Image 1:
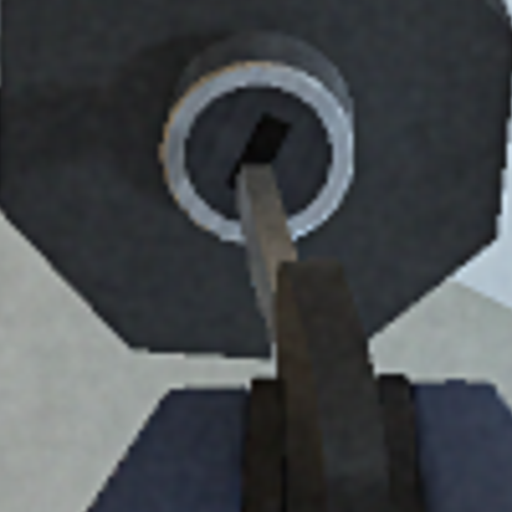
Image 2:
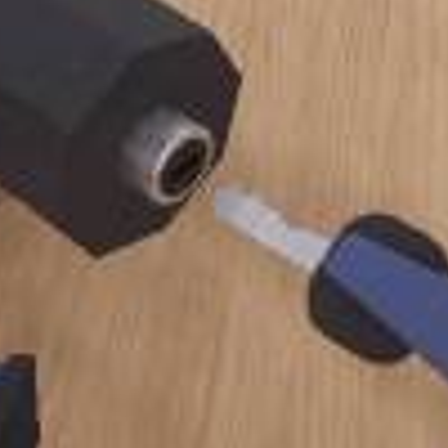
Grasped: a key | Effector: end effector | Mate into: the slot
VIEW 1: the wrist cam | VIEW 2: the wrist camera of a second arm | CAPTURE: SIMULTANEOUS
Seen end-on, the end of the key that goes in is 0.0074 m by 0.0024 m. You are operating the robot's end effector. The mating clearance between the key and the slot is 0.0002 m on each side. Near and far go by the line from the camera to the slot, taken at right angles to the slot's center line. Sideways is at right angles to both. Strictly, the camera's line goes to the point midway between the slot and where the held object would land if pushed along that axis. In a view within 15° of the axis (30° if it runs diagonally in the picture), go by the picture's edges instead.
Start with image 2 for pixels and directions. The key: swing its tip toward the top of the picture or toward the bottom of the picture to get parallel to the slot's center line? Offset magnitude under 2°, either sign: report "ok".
up

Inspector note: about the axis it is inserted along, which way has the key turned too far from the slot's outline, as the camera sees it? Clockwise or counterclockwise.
counterclockwise

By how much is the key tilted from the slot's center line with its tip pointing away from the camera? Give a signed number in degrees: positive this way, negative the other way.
8

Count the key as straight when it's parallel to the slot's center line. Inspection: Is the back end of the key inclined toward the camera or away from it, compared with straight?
The back end is inclined 8° toward the camera.
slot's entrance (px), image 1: [258, 155]
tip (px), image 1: [252, 192]
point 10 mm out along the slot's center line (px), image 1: [254, 198]
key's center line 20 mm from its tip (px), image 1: [282, 308]
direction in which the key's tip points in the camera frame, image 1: [-0.16, -0.25, 0.95]
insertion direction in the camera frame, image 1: [-0.02, -0.20, 0.98]
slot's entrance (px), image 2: [184, 167]
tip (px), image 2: [218, 195]
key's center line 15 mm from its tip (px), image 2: [272, 225]
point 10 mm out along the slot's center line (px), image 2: [219, 191]
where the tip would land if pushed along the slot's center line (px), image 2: [182, 170]
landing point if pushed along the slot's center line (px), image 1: [256, 149]

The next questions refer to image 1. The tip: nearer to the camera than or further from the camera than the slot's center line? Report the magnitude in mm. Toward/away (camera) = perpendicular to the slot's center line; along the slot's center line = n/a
0.6 mm nearer
